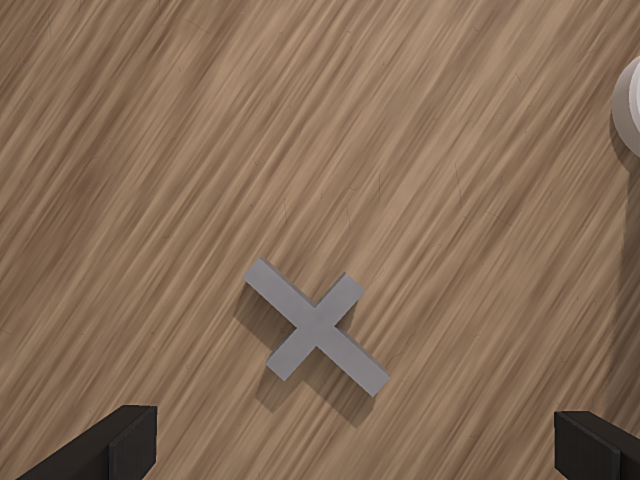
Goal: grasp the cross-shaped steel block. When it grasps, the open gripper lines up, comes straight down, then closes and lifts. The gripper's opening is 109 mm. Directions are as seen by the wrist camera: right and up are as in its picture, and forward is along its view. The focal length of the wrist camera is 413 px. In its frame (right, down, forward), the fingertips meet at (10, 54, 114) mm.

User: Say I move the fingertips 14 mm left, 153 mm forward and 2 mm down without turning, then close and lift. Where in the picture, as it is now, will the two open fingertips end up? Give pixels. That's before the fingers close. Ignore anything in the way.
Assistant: (229, 326) and (398, 328)

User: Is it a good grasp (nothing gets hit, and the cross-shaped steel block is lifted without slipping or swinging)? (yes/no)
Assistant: no
